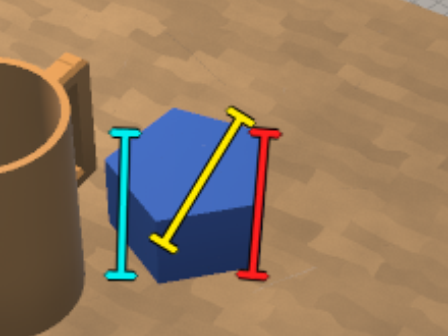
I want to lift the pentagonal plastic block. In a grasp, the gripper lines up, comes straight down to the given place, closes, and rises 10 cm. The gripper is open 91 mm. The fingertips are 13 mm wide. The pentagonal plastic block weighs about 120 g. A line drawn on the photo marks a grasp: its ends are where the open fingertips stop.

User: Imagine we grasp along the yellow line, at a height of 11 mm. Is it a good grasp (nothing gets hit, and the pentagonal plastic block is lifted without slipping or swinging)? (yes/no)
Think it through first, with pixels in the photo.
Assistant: Open fingertips: (163, 243) and (240, 116)
Way in: a finger hits the pentagonal plastic block at (175, 202).
Answer: no
